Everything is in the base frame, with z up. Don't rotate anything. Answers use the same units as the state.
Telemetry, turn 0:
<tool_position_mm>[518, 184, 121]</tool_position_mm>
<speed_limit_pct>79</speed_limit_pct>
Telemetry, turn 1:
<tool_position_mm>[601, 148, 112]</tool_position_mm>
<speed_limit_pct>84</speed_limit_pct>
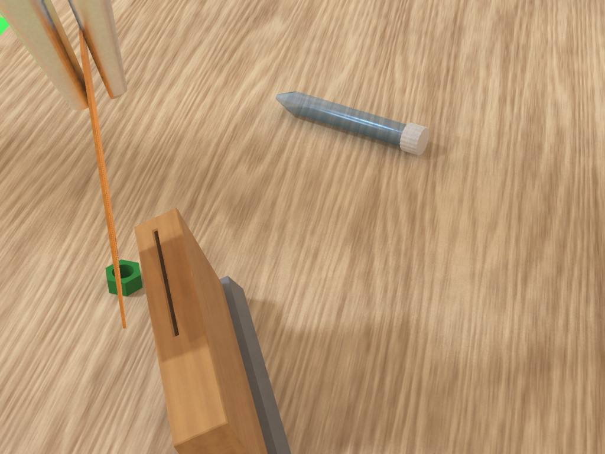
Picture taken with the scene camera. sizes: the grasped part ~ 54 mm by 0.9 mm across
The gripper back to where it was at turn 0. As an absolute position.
[518, 184, 121]

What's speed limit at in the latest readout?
84%
